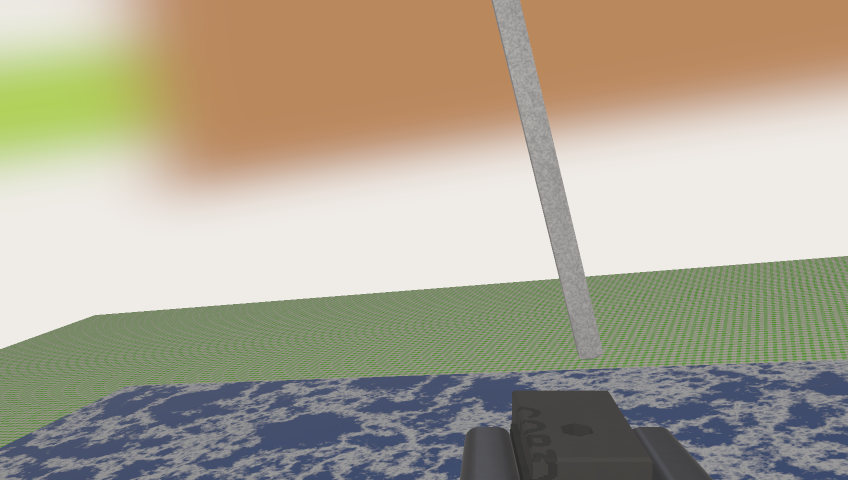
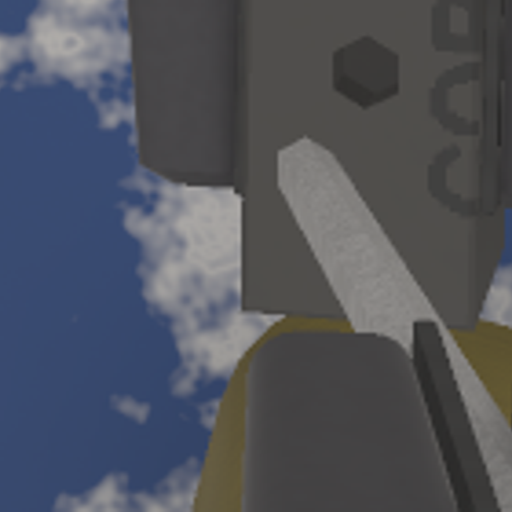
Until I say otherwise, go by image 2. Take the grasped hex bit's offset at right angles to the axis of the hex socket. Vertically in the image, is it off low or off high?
Low
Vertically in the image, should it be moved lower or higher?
Higher
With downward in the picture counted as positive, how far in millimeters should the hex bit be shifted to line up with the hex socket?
-3.2 mm
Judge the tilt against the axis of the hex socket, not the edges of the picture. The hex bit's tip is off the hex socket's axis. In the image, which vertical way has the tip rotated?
Down
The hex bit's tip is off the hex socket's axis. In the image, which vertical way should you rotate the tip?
Up
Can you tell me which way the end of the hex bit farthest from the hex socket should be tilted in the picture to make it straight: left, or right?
Left
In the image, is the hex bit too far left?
Yes
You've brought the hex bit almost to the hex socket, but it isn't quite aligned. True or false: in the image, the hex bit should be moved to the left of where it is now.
False
